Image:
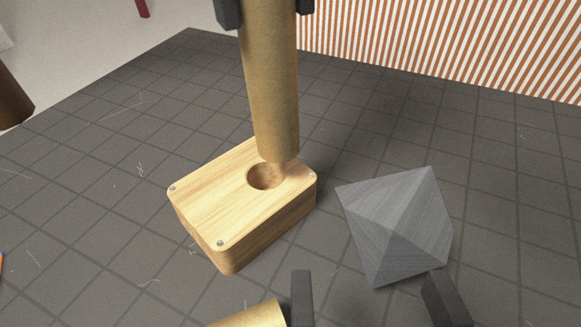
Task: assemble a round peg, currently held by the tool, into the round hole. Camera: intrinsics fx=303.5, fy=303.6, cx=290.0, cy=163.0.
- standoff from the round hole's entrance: 28 mm
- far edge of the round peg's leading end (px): (276, 134)
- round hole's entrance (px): (265, 174)
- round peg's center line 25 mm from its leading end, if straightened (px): (276, 118)
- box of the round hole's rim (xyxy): [246, 160, 285, 189]
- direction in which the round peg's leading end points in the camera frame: [0.04, 0.69, 0.72]
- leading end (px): (278, 147)
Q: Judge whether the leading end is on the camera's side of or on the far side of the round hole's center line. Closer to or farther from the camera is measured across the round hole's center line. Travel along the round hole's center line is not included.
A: camera's side
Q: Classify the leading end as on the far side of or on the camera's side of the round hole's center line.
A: camera's side
